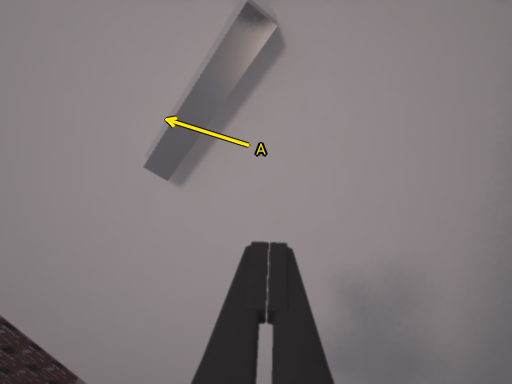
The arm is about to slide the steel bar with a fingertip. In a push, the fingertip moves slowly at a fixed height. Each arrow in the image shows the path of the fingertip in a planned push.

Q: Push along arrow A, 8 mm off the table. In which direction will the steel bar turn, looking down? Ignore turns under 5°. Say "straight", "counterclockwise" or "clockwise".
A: clockwise
